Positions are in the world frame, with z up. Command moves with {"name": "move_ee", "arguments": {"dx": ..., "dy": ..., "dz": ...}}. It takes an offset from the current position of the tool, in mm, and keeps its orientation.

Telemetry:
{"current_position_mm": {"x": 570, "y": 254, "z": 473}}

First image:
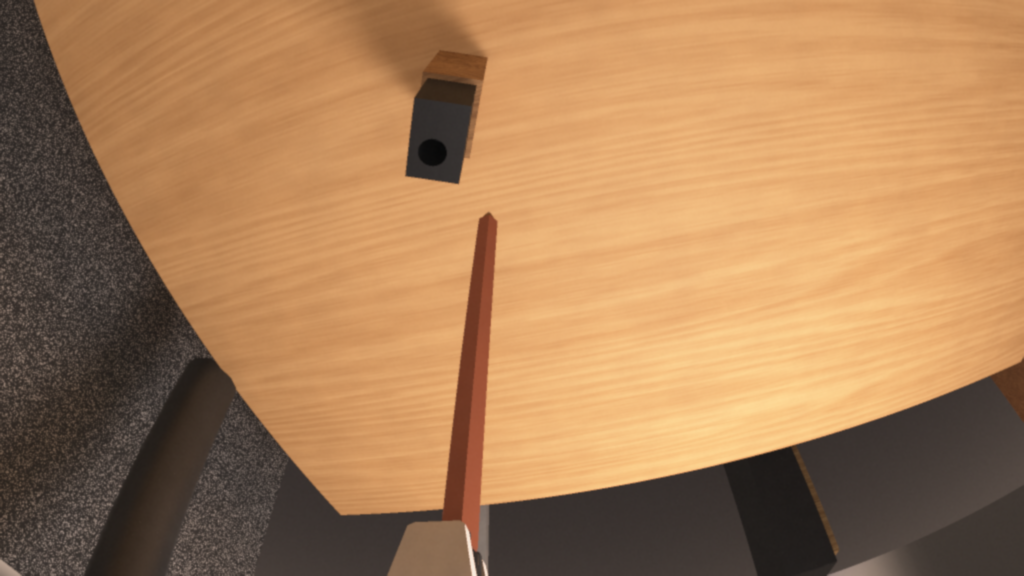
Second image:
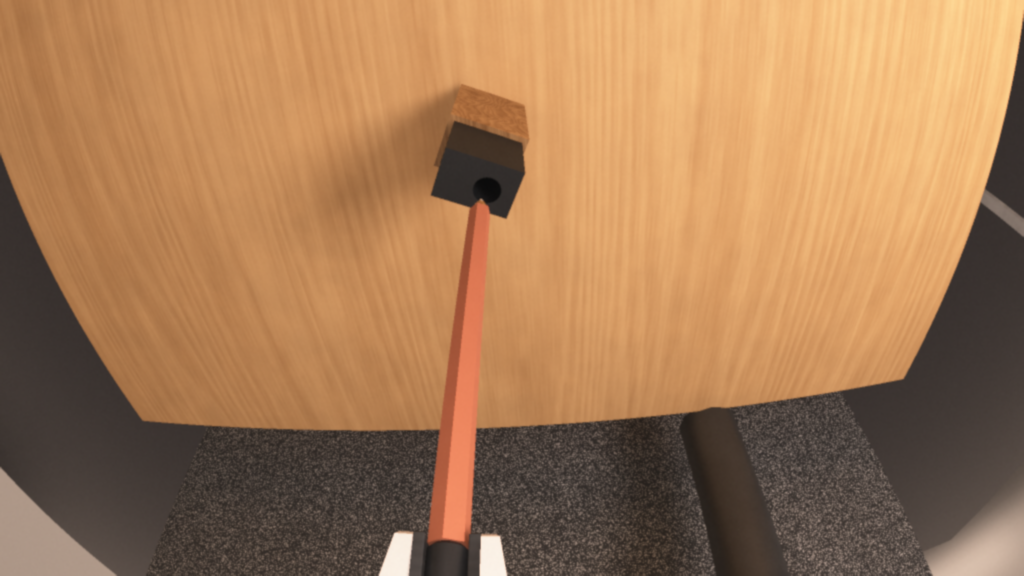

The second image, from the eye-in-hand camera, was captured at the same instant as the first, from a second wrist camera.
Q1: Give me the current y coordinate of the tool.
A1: 254

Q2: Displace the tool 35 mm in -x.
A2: {"name": "move_ee", "arguments": {"dx": -35, "dy": 0, "dz": 0}}
